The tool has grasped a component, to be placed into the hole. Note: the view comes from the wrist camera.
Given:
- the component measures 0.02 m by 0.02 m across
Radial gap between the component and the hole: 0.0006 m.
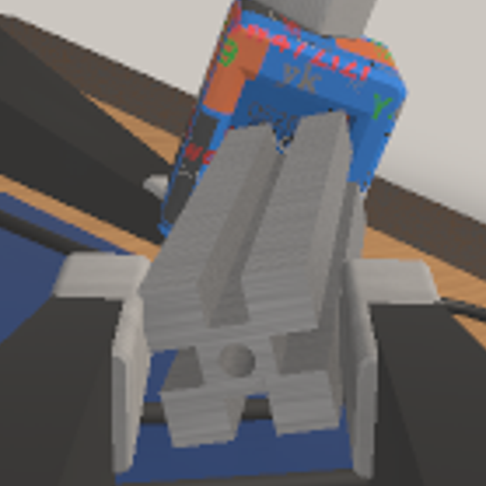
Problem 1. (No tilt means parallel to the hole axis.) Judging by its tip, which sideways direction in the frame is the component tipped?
Right

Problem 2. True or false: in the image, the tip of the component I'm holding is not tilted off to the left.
True

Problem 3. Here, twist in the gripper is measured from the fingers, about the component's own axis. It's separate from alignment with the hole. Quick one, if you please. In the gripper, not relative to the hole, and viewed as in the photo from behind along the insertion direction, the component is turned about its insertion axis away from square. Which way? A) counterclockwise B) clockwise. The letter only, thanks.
A

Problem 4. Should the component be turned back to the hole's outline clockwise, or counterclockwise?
clockwise

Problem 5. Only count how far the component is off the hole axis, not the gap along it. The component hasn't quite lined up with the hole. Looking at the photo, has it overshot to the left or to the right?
It has overshot to the right.

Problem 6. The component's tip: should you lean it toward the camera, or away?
toward

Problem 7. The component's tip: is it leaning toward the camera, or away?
away
